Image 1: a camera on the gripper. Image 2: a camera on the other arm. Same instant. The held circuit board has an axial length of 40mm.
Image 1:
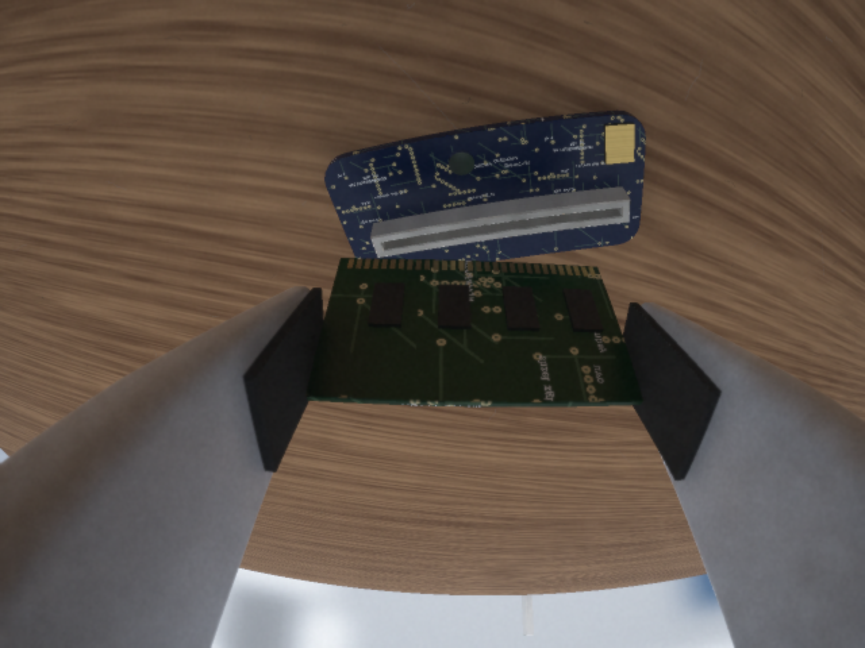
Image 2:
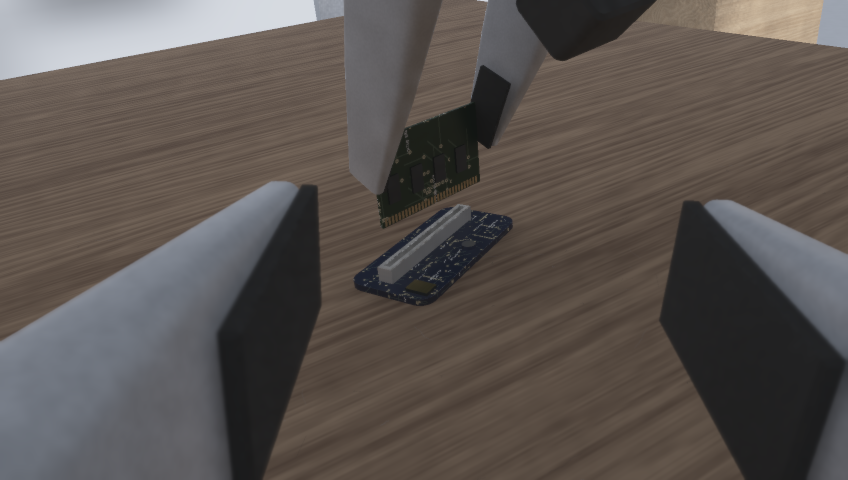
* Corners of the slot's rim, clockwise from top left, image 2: (384, 264), (459, 206), (463, 206), (389, 266)
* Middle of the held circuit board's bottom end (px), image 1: (471, 262)
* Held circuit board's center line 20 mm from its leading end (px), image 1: (476, 324)
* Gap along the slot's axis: 11 mm
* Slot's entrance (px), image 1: (502, 227)
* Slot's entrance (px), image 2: (427, 233)

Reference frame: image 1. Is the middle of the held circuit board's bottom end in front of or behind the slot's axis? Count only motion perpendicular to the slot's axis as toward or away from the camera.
Behind

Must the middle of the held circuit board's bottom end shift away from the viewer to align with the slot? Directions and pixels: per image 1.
No

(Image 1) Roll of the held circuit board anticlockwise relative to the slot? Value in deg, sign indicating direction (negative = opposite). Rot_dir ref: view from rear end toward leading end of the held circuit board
-13
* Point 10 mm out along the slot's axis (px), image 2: (425, 214)
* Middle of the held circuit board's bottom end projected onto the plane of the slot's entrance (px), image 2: (435, 225)
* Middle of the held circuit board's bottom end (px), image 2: (433, 203)
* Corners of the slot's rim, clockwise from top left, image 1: (381, 243), (621, 208), (621, 216), (384, 250)
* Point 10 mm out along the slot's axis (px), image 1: (506, 251)
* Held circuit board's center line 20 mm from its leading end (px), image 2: (429, 162)

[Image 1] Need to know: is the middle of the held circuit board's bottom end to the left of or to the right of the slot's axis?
Left

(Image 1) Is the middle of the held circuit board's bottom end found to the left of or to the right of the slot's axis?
Left
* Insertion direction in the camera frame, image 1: [0.02, -0.73, 0.68]
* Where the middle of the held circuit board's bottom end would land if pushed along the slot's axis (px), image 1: (469, 235)
